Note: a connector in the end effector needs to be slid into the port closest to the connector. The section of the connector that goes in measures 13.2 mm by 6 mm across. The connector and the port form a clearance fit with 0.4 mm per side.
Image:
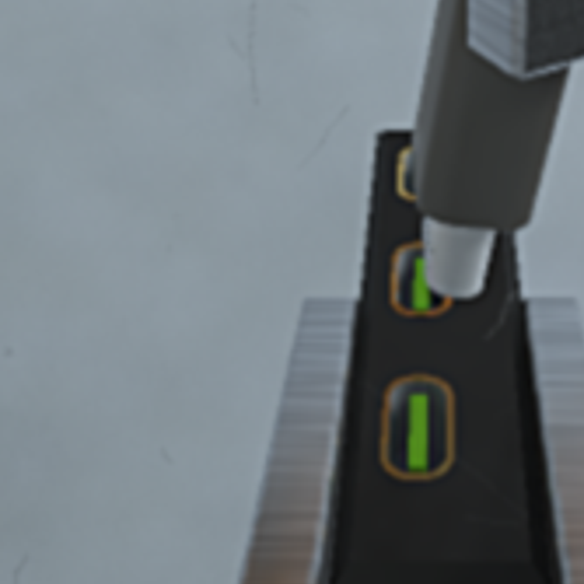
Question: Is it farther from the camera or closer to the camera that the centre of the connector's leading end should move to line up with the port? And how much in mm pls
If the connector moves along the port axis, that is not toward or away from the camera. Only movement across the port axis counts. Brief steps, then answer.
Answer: Tip at [451, 257], port at [418, 425]
Gap along the axis ≈ 19.8 mm
Pushed straight in, it lands at [450, 392]
Its miss has a component of 32.9 px farther from the camera
Scale that way ≈ 6.5 px/mm
Offset = 32.9 / 6.5 = 5.1 mm
Answer: 5.1 mm closer
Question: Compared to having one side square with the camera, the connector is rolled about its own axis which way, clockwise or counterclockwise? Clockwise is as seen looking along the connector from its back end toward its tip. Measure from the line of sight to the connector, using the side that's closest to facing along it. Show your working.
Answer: Across its tip, its midline runs from [424, 254] to [477, 260]
Square to the camera, that would run from [424, 251] to [477, 263]
So it's rolled about 11° counterclockwise
Answer: counterclockwise
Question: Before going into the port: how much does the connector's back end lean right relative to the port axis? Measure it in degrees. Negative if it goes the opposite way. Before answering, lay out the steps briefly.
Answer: Tip at [451, 257]
20 mm back along its center line: [485, 103]
If it were straight, that would be at [451, 98]
The difference has a component of 33.1 px right
At about 9.86 px/mm, that's 33.1 / 9.86 = 3.4 mm
Its back end leans asin(3.4 / 20) = 10° that way, so its tip points left
Answer: 10
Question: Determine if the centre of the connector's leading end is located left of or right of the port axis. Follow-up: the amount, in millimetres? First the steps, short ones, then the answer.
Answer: Tip at [451, 257], port at [418, 425]
Gap along the axis ≈ 19.8 mm
Pushed straight in, it lands at [450, 392]
Its miss has a component of 32.4 px right
Scale that way ≈ 8.61 px/mm
Offset = 32.4 / 8.61 = 3.8 mm
Answer: 3.8 mm right
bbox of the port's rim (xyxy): [386, 380, 447, 474]
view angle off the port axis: 44°
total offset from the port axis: 6.3 mm
